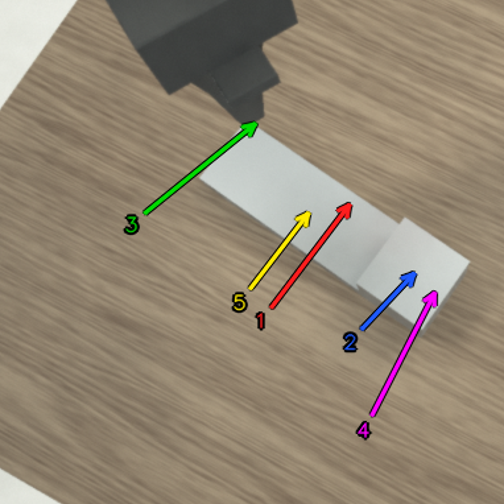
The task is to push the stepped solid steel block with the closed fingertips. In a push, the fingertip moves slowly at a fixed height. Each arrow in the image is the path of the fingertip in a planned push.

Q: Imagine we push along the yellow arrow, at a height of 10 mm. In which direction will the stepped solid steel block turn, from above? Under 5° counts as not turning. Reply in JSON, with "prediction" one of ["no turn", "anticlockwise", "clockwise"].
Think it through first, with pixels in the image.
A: The push goes from [250, 288] to [308, 213].
In the image, it goes mostly up.
The center of mass is at [355, 241].
The push's line passes left of the center of mass.
Pushing up, left of the center of mass, turns it clockwise.
Answer: {"prediction": "clockwise"}
